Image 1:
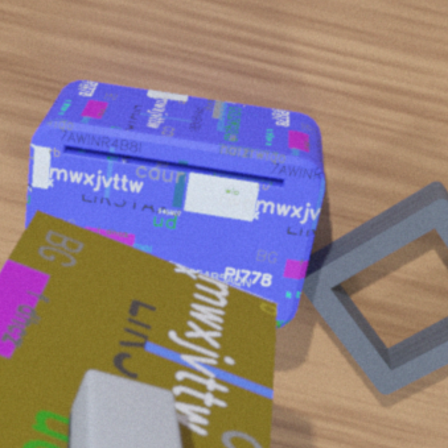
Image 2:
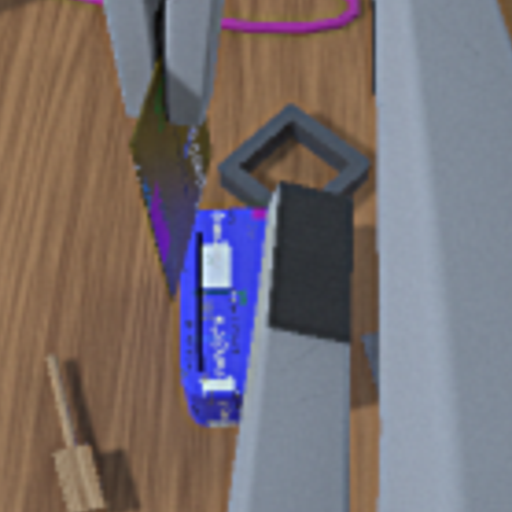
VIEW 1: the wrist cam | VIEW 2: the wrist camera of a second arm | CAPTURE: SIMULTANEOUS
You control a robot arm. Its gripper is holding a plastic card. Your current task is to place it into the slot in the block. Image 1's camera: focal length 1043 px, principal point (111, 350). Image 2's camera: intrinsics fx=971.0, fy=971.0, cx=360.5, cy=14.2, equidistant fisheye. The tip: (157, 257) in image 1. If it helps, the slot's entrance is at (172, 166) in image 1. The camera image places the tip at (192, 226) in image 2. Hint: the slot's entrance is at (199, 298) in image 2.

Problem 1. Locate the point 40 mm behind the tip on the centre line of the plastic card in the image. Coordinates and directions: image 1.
(129, 352)

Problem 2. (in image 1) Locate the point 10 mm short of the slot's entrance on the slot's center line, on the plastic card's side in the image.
(168, 181)

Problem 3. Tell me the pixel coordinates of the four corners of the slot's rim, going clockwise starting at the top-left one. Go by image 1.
(64, 145), (283, 179), (281, 187), (64, 153)

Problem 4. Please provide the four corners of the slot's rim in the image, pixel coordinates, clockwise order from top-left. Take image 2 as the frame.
(196, 232), (201, 232), (203, 370), (197, 370)

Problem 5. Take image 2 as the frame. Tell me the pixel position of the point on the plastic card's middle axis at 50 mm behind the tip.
(175, 136)

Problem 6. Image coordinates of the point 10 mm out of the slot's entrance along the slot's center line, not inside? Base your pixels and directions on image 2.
(197, 286)

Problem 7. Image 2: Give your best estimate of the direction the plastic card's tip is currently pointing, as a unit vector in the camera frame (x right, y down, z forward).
[-0.05, 0.66, 0.75]

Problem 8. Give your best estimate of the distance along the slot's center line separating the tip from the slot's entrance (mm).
48.9 mm

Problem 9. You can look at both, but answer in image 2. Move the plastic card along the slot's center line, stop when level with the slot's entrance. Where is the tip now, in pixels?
(202, 294)

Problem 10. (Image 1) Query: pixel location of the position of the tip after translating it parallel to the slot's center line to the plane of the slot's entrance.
(178, 172)

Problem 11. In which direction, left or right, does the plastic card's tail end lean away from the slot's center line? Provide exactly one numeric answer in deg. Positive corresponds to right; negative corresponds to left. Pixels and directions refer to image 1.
-1

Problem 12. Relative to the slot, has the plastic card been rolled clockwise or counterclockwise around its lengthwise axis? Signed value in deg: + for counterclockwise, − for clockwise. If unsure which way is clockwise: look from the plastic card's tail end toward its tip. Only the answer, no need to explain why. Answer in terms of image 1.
-13

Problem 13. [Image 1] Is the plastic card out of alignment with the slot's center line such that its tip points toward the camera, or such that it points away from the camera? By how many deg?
away, 1 degree

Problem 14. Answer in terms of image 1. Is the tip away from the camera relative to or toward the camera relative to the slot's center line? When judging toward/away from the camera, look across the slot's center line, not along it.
away

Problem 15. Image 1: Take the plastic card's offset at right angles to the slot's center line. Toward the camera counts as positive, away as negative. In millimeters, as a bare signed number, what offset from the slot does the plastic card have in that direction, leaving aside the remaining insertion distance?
-1.0

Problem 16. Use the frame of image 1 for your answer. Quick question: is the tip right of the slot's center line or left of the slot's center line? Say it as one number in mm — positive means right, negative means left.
1.8
